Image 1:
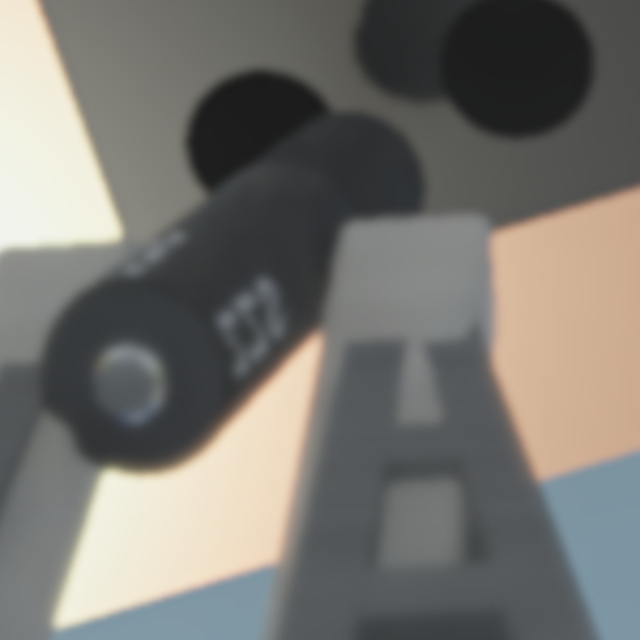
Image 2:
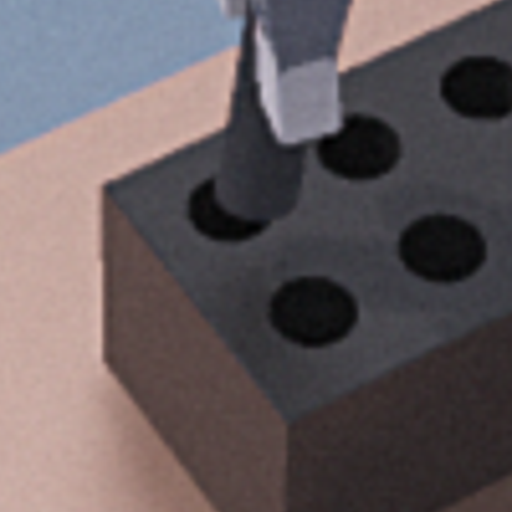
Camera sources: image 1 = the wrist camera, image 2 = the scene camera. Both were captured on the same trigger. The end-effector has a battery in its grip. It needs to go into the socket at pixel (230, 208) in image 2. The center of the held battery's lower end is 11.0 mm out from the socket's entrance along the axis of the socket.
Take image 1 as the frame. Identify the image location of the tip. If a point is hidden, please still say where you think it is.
(352, 185)

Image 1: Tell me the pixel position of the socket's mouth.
(262, 143)

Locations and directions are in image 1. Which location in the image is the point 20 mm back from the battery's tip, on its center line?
(269, 259)

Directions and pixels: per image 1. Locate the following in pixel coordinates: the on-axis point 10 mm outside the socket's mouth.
(244, 196)

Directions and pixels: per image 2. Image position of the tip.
(256, 196)

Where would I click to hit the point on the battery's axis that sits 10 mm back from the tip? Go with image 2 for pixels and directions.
(267, 133)

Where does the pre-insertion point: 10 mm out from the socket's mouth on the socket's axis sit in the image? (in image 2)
(231, 158)

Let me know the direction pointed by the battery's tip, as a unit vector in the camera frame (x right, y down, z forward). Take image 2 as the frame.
[-0.13, 0.72, 0.68]

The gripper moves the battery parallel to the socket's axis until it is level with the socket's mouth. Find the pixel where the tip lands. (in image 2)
(254, 251)

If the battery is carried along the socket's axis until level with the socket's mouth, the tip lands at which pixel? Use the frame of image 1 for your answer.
(366, 127)

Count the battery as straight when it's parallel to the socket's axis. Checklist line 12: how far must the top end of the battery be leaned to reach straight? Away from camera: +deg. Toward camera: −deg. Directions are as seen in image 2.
-12°

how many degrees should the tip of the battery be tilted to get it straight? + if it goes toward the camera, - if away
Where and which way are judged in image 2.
-12°

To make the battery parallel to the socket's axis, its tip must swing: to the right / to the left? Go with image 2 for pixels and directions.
right

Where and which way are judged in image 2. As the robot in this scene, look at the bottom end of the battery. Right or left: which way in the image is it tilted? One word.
left

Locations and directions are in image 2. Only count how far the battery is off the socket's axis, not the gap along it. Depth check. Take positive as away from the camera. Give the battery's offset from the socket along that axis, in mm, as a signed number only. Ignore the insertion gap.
-6.9

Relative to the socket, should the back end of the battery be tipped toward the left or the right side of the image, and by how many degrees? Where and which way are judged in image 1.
Toward the right side, 12 degrees

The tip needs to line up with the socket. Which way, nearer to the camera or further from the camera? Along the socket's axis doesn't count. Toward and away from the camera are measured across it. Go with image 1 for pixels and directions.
further
